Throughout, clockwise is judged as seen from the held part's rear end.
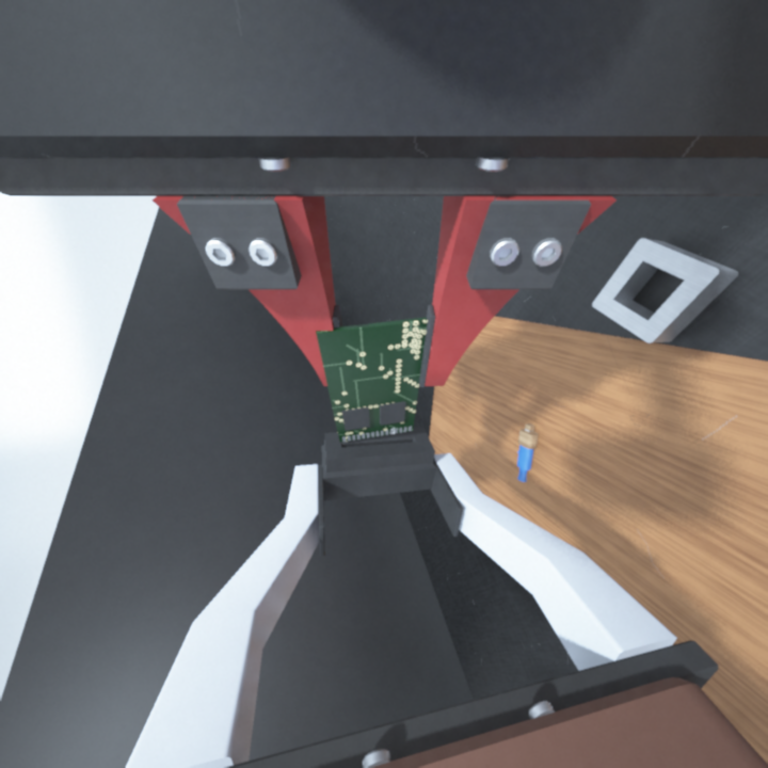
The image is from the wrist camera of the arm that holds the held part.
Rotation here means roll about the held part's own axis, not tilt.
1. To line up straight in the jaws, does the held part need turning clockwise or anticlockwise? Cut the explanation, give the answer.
Clockwise
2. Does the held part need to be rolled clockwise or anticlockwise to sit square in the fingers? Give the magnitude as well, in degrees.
10 degrees clockwise
